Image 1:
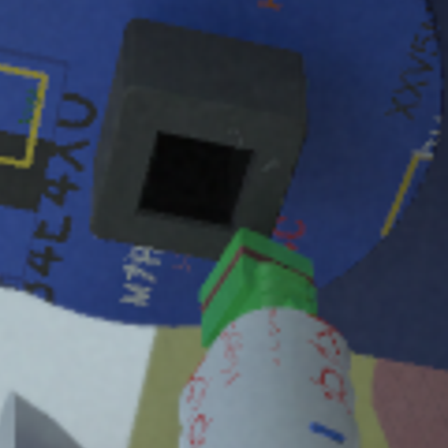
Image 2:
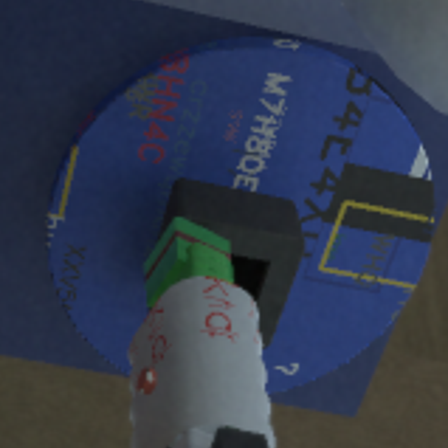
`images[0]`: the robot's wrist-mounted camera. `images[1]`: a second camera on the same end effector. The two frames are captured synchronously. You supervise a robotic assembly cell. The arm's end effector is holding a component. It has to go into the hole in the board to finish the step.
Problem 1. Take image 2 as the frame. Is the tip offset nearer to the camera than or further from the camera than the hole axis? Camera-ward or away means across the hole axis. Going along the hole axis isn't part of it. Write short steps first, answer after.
Image 2: tip at (185, 235), hole at (226, 286)
Image 1: tip at (254, 252), hole at (195, 183)
Let g be the gap along the axis, d the offset away from image 2's camera, and s the offset to the right in image 2
s ≈ -5.0 mm
In image 2 it looks -8.6 mm out along the axis: 0.52 g + 0.86 d + 0.02 s = -8.6
In image 1 it looks 7.6 mm out along the axis: 0.6 g - 0.79 d + 0.14 s = 7.6
Solving: g = 0.5 mm, d = -10.2 mm
Answer: Nearer
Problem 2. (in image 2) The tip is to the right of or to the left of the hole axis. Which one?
Left
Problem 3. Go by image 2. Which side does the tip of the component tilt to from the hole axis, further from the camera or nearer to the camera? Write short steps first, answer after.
Tip at (185, 235)
30 mm back along its center line: (194, 362)
If it were straight, that would be at (200, 345)
The difference has a component of 16.4 px further from the camera
At about 6.22 px/mm, that's 16.4 / 6.22 = 2.6 mm
Its tail end leans asin(2.6 / 30) = 5° that way, so its tip points nearer to the camera
Answer: Nearer
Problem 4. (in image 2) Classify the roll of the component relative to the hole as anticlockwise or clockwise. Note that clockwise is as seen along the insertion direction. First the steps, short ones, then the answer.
Across its tip, its midline runs from (171, 229) to (198, 241)
Matched to the hole, that would run from (170, 232) to (200, 238)
So it's rolled about 15° clockwise
Answer: Clockwise
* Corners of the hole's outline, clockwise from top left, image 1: (160, 135), (253, 153), (229, 229), (140, 211)
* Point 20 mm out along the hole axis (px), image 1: (195, 304)
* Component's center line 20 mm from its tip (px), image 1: (261, 360)
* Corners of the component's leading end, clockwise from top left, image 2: (179, 216), (206, 229), (190, 253), (163, 241)
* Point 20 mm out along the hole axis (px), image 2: (238, 358)
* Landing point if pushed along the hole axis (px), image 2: (185, 234)
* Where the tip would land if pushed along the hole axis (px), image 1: (254, 250)
